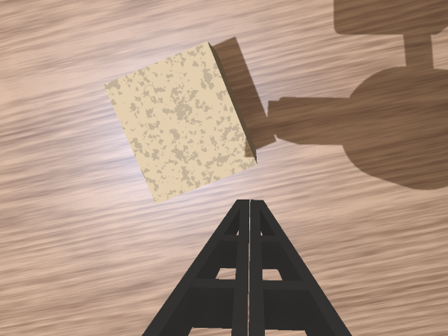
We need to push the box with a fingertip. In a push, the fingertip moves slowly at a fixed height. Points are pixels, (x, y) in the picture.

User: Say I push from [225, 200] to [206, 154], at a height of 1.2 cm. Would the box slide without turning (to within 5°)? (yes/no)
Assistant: yes
